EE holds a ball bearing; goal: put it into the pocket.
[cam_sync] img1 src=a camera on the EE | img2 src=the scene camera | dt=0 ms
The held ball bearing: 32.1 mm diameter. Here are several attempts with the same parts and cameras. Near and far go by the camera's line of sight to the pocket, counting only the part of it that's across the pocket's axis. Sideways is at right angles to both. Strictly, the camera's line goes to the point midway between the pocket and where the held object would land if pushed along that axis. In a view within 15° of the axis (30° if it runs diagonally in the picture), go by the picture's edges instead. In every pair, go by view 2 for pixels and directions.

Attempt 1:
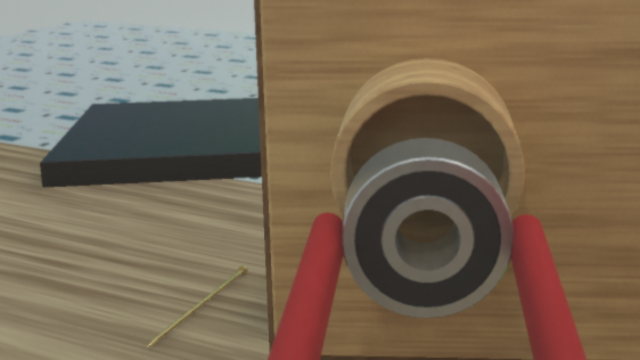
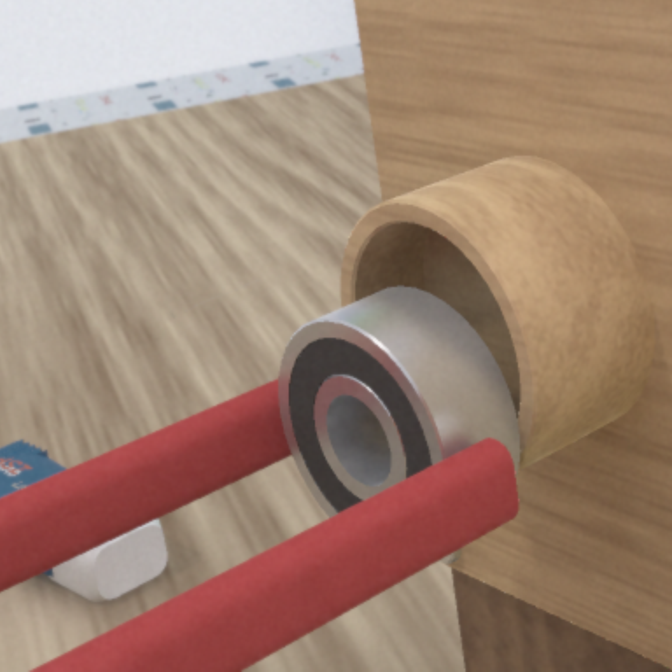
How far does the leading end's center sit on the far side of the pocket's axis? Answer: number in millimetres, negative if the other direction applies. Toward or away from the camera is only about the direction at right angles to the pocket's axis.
4.1
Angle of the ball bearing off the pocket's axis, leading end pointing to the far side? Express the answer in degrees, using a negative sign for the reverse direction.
3
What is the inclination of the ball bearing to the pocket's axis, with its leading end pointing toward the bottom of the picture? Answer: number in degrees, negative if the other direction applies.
-1
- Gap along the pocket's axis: 1.0 mm

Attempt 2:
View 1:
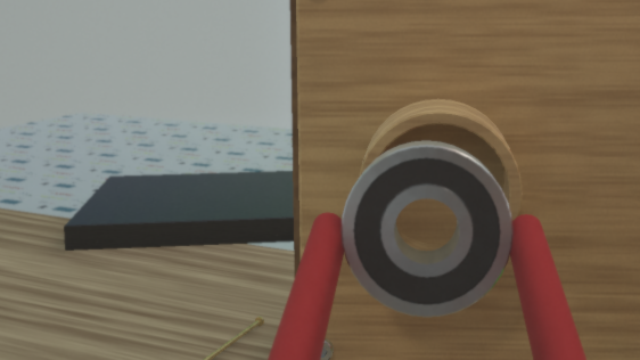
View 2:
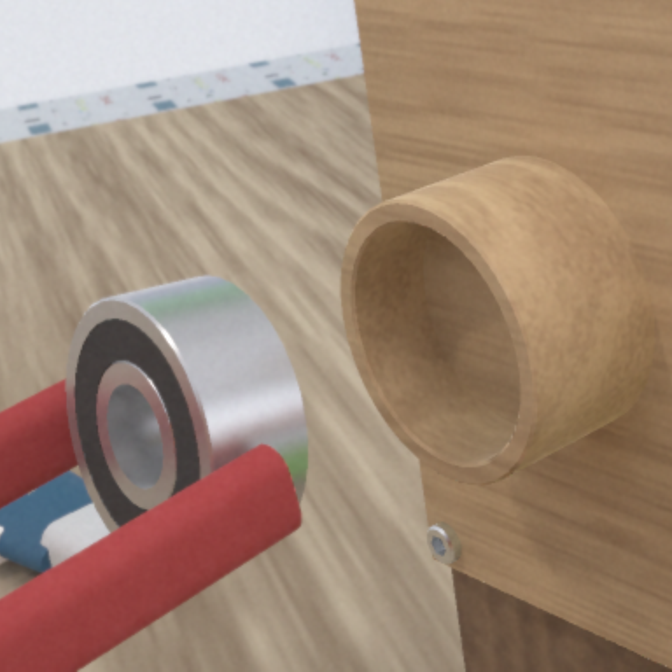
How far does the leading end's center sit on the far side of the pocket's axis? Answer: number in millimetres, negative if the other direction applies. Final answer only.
2.1
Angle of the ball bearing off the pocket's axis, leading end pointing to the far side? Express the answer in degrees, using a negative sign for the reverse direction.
3
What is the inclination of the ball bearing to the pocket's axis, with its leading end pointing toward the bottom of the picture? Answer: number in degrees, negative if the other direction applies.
6
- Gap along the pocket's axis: 28.6 mm

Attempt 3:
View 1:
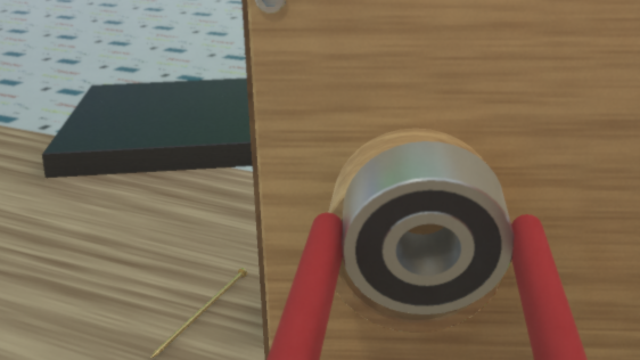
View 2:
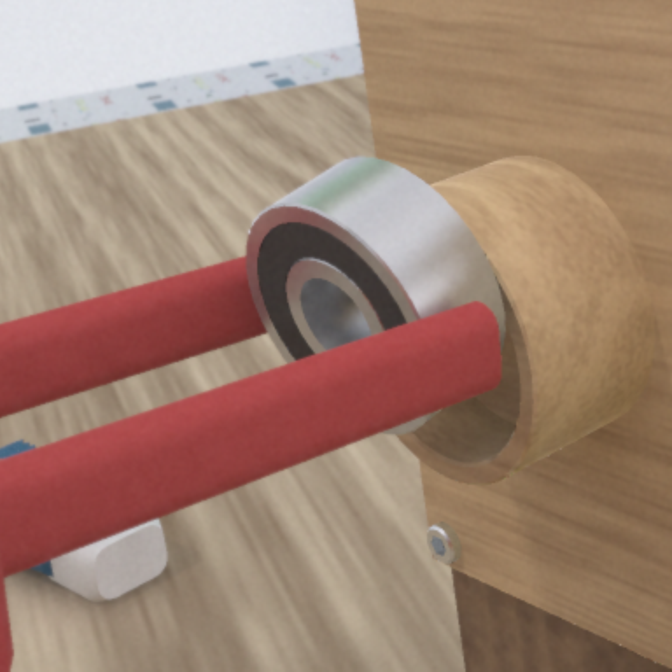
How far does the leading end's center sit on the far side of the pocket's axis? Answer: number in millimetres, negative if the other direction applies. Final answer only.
-6.6
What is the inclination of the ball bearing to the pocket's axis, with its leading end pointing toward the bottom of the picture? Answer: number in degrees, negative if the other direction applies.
-11
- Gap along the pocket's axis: 3.6 mm

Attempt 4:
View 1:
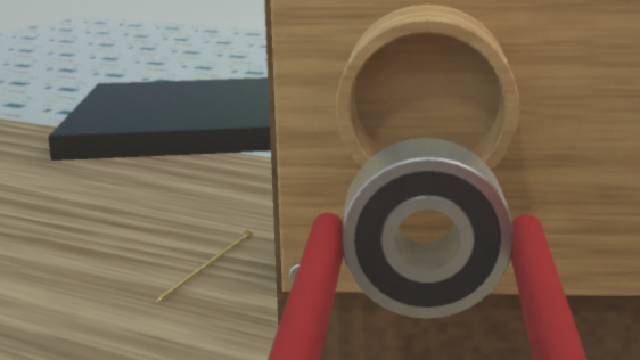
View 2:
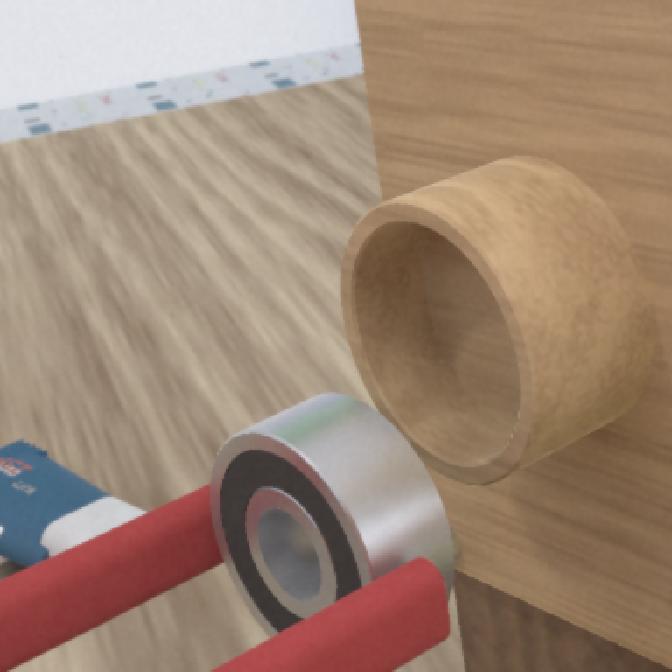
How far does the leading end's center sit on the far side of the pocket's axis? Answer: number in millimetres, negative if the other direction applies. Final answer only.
9.2
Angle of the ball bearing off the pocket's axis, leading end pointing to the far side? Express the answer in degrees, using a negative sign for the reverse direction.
3
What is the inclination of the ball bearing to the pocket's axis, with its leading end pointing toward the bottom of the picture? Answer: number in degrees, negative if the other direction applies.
-1
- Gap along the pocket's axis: 13.3 mm
